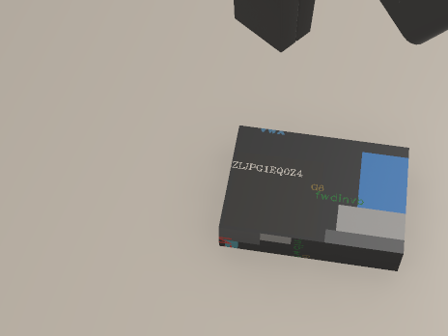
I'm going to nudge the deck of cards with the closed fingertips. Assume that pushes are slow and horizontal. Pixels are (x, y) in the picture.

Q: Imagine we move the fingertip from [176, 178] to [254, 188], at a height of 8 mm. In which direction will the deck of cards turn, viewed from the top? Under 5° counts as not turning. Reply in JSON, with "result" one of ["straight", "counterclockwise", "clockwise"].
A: {"result": "straight"}
